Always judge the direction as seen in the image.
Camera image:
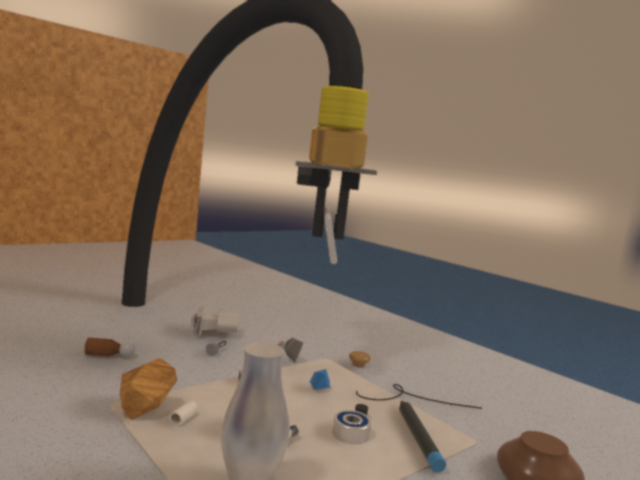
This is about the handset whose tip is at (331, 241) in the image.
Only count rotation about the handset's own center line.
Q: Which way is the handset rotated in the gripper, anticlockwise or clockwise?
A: Anticlockwise
